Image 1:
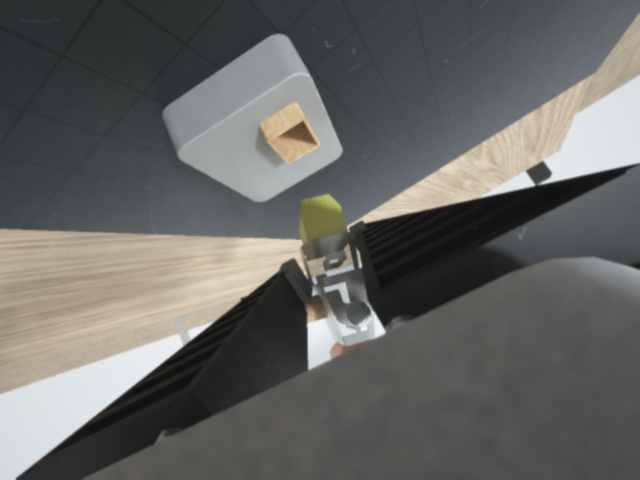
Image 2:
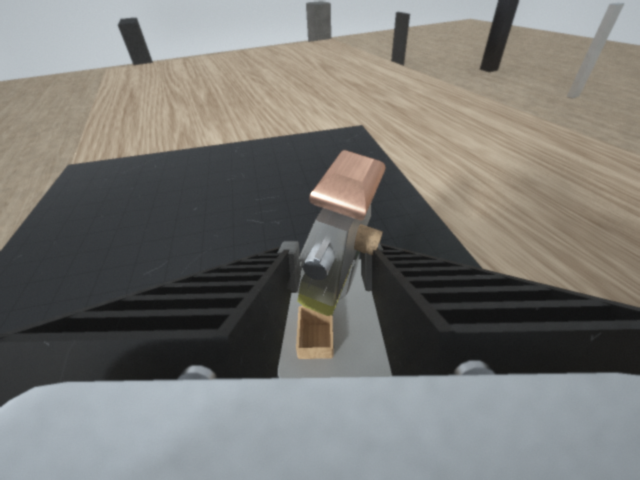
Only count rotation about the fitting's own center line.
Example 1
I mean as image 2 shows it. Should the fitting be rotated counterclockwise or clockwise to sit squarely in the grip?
Counterclockwise
